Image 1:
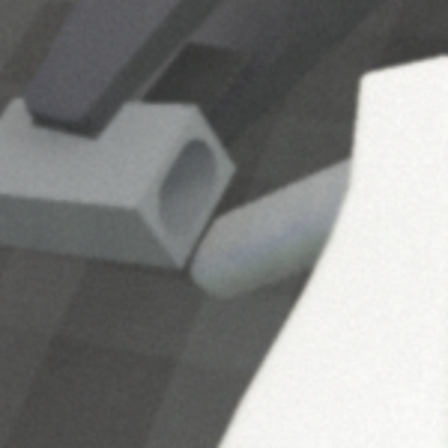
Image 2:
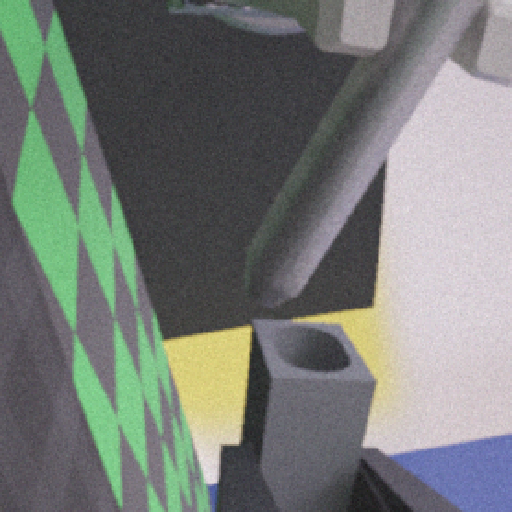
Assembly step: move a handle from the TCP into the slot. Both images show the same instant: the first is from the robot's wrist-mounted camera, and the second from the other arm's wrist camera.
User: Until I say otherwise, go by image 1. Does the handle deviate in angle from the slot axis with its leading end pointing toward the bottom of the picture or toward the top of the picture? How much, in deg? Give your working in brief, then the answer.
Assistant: Leading end at (208, 264)
20 mm back along its center line: (306, 223)
If it were straight, that would be at (332, 279)
The difference has a component of 52.9 px toward the top of the picture
At about 7.9 px/mm, that's 52.9 / 7.9 = 6.7 mm
Its back end leans asin(6.7 / 20) = 20° that way, so its leading end points toward the bottom of the picture
Final answer: 20° down
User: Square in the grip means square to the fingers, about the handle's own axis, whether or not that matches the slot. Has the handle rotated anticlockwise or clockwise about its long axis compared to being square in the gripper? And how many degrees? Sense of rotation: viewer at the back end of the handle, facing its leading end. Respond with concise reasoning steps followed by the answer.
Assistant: Across its leading end, its midline runs from (196, 255) to (219, 274)
Square in the fingers, that would run from (195, 255) to (220, 273)
So it's rolled about 2° clockwise
Final answer: 2° clockwise
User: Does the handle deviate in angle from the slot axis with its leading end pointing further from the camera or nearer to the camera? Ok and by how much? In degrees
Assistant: 15° further
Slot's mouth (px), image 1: (188, 187)
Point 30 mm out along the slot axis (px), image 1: (376, 202)
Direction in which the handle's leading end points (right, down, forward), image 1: [-0.75, 0.34, 0.57]
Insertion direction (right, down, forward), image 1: [-0.90, -0.03, 0.44]
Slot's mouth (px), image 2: (310, 347)
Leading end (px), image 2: (258, 292)
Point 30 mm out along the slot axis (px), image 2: (337, 117)
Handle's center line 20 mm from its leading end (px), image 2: (332, 172)
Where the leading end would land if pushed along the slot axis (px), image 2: (256, 321)
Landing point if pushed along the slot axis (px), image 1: (182, 261)
